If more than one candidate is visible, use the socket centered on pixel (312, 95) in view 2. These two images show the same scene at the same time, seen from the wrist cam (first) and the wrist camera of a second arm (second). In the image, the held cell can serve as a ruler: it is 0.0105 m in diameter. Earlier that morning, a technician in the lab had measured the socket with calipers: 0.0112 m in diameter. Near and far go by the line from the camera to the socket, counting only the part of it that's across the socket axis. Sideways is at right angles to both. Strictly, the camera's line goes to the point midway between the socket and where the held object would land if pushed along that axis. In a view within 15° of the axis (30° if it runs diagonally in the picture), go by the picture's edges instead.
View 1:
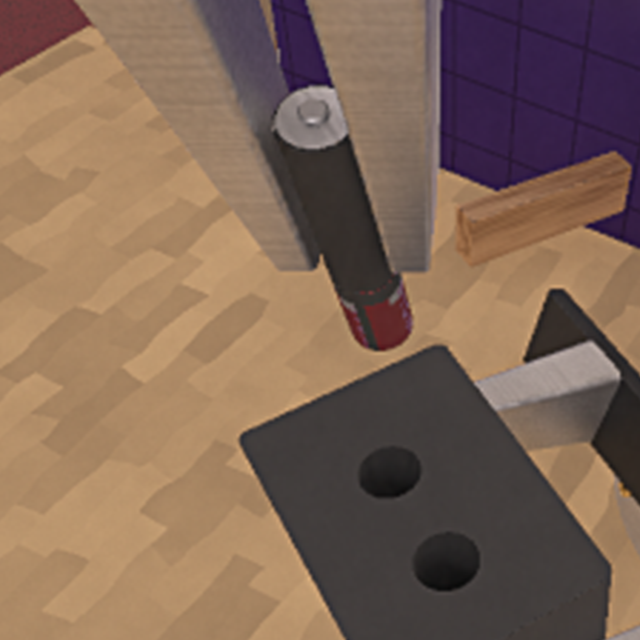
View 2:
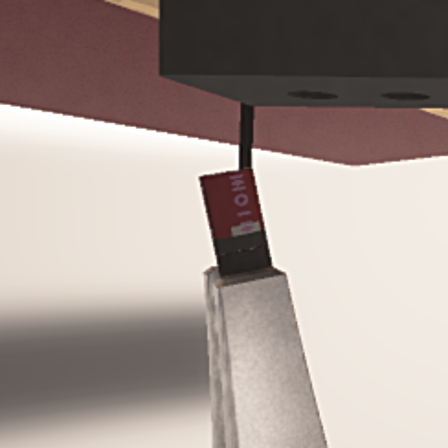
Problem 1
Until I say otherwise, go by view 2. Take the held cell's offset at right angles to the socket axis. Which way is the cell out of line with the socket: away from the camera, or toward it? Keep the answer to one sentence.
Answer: It is out of line toward the camera.
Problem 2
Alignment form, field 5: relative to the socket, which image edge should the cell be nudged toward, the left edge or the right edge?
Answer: Right edge
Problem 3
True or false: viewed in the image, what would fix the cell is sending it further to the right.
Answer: True
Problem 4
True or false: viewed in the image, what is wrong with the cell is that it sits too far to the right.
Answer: False
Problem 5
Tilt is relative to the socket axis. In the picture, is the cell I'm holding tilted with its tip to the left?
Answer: Yes
